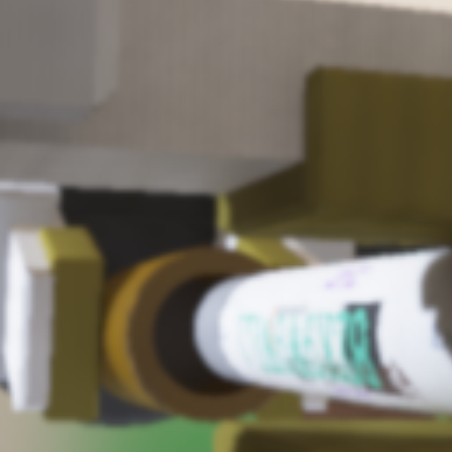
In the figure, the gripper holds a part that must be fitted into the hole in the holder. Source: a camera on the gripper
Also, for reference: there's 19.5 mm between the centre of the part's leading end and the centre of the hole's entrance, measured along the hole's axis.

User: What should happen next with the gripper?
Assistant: It's lined up and straight, so guide it straight in.
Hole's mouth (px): [215, 334]
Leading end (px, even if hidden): [245, 329]
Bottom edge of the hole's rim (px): [215, 396]
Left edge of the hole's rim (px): [152, 334]
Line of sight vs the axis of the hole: 11°
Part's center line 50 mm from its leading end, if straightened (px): [390, 326]
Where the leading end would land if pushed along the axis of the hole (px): [211, 329]
